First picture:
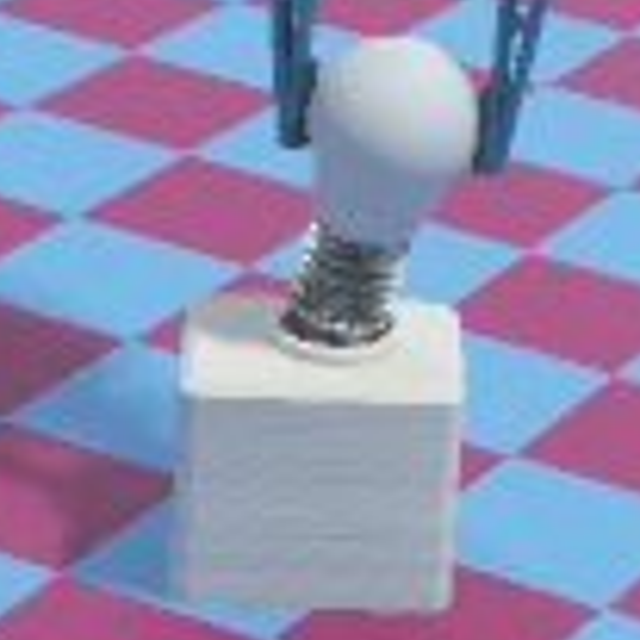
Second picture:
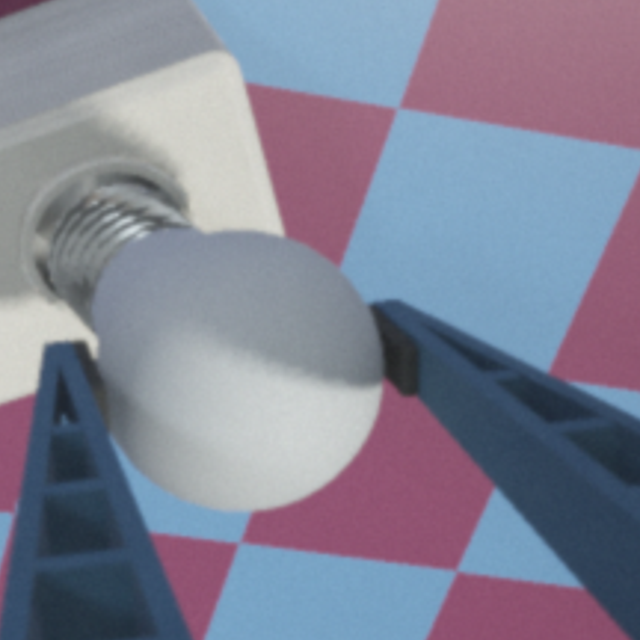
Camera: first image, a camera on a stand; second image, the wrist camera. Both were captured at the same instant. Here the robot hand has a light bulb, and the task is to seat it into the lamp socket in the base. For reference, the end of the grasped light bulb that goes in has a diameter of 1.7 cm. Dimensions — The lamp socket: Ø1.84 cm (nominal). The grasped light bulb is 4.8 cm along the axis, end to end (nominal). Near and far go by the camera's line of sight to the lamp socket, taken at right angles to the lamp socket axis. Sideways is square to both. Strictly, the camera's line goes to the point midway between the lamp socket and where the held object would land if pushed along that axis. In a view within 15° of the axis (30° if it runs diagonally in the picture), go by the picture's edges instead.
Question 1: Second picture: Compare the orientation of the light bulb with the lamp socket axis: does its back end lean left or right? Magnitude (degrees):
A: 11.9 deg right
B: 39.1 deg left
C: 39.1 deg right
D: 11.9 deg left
A
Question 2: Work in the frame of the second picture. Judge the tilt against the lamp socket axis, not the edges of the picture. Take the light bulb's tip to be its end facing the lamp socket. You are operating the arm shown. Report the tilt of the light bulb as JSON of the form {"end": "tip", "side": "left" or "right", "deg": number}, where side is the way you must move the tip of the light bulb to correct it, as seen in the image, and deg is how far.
{"end": "tip", "side": "right", "deg": 11.9}
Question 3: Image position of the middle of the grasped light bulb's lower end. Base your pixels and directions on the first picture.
[337, 312]
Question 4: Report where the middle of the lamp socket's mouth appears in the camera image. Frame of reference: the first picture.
[336, 322]
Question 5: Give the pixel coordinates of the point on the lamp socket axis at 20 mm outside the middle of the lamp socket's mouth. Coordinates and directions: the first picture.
[343, 211]
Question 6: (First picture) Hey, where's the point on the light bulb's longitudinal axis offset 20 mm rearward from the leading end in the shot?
[369, 203]
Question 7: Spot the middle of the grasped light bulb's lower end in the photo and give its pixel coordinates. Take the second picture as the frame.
[112, 248]
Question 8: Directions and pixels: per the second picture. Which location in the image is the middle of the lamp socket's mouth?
[109, 243]
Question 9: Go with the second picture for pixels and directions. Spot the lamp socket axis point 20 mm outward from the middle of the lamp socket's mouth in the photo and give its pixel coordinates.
[139, 323]
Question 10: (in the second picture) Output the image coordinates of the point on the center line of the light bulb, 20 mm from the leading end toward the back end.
[177, 312]
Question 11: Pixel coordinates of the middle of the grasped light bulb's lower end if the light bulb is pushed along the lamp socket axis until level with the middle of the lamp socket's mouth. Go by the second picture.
[109, 242]
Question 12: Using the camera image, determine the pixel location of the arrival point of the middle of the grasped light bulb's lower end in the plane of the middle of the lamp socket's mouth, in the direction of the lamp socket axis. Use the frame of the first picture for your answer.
[336, 322]
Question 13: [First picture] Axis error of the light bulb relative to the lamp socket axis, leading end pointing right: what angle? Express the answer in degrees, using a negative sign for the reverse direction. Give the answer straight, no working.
-11.9
